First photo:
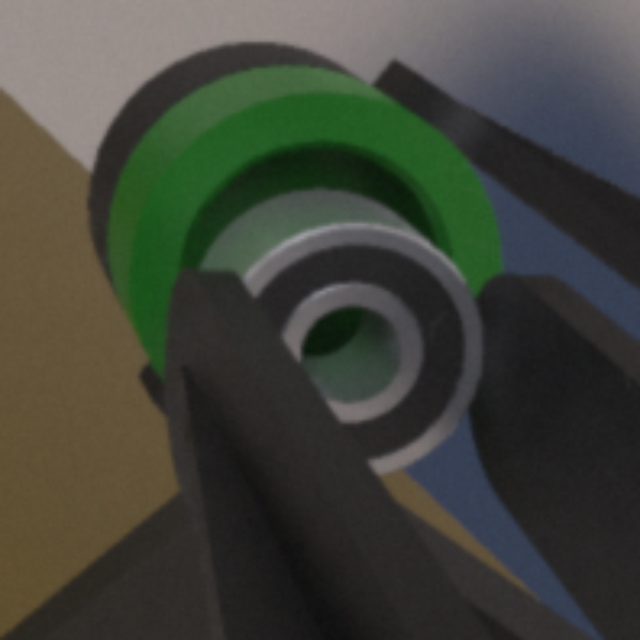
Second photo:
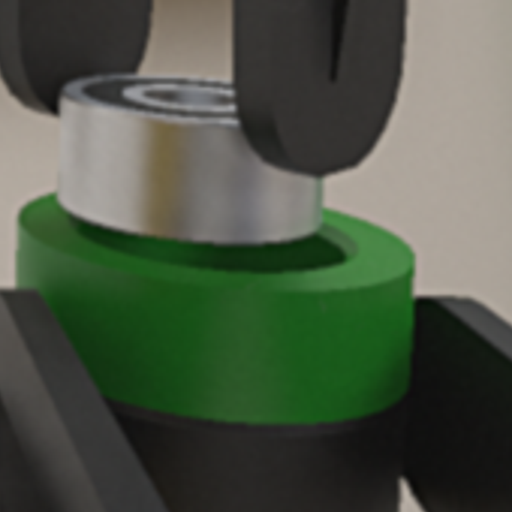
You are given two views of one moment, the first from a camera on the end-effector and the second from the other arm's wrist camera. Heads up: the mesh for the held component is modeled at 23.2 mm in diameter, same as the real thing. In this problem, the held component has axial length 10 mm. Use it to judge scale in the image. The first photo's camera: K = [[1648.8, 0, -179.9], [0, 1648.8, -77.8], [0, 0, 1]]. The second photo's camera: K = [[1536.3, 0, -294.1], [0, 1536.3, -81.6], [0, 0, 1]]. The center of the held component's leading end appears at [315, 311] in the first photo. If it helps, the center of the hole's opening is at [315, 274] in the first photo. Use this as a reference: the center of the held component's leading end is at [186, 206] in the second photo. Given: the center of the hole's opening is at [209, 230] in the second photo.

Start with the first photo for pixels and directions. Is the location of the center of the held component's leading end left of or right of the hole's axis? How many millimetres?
0.7 mm left
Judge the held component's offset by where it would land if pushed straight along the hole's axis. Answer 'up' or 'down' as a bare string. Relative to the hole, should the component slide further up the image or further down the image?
up
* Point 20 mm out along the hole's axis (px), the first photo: [390, 358]
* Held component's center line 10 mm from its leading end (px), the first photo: [350, 354]
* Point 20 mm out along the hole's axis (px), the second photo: [219, 16]
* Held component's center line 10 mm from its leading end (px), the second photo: [191, 98]
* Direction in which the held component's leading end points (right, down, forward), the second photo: [-0.02, 1.00, 0.08]
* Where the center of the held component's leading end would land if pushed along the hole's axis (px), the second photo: [185, 233]
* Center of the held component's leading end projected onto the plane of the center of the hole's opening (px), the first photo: [306, 301]
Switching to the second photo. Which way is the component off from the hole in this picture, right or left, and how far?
Left, 2.1 mm
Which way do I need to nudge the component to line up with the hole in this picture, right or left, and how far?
Right, 2.1 mm
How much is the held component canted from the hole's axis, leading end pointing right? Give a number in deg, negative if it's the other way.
0
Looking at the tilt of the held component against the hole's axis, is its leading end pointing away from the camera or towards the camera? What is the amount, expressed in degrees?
0°
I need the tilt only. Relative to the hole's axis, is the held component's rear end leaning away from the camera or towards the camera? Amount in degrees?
0°
